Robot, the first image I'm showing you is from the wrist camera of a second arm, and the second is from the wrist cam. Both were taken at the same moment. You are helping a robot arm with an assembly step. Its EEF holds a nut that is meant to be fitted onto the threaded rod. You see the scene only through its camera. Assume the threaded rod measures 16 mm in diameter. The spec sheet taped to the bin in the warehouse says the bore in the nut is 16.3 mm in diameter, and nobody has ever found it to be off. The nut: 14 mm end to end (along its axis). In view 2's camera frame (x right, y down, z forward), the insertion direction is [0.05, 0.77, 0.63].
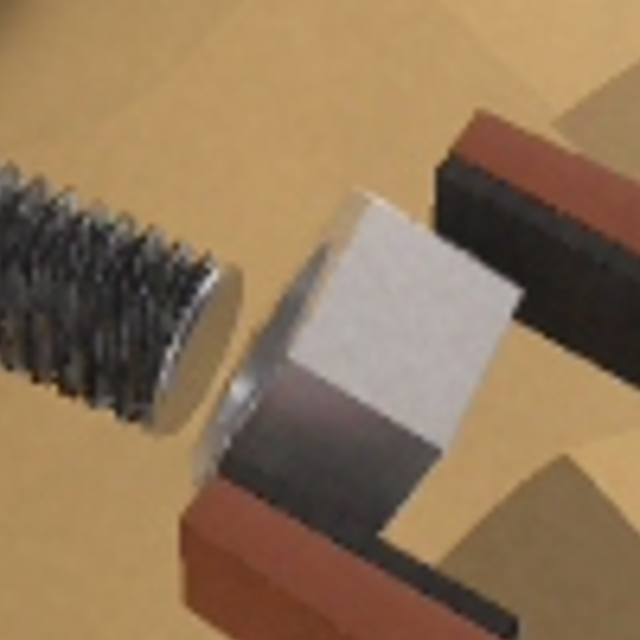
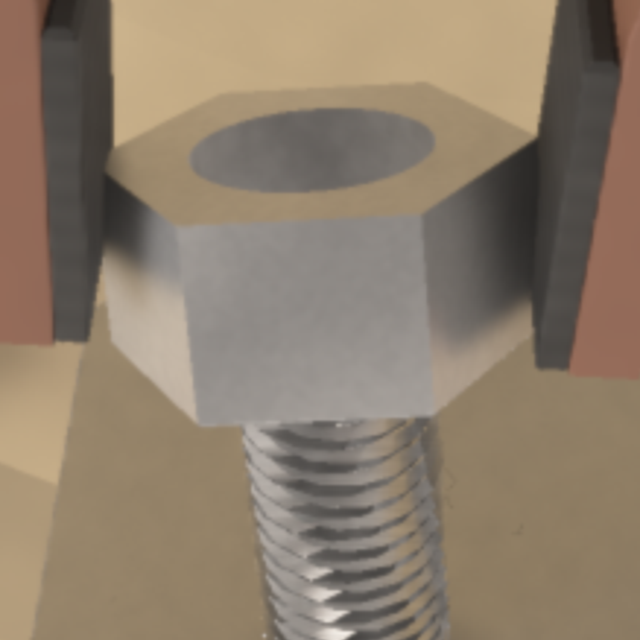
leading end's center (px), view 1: (274, 331)
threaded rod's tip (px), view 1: (203, 353)
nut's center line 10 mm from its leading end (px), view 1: (384, 397)
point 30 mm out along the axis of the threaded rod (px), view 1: (543, 503)
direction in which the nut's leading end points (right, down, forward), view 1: [-0.84, -0.50, -0.19]
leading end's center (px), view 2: (327, 336)
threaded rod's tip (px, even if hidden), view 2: (329, 303)
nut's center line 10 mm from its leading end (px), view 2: (316, 199)
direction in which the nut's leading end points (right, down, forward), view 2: [0.07, 0.94, 0.33]
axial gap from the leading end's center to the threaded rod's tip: 6.6 mm
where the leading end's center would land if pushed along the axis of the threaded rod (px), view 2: (333, 403)
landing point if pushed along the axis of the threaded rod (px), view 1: (198, 297)

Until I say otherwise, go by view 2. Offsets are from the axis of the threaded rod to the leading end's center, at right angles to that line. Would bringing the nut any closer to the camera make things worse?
Yes

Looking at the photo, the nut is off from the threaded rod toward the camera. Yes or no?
Yes

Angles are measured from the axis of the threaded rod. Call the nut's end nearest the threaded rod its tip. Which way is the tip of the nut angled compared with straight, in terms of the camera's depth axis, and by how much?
Toward the camera, 20°

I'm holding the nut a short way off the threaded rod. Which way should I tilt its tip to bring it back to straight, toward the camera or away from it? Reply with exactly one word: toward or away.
away
